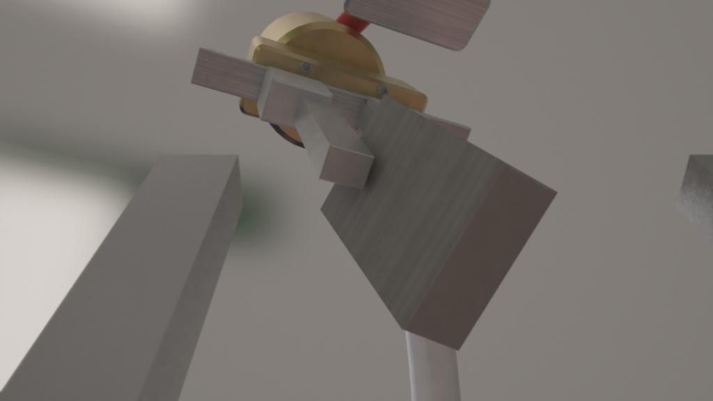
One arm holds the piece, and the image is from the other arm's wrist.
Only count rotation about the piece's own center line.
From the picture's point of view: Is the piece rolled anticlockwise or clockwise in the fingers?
clockwise
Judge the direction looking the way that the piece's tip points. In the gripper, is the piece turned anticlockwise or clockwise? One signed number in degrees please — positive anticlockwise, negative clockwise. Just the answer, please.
12
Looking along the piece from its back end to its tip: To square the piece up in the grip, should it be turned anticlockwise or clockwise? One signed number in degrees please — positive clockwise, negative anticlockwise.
12
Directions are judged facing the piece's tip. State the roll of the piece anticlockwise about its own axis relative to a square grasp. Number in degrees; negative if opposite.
-12
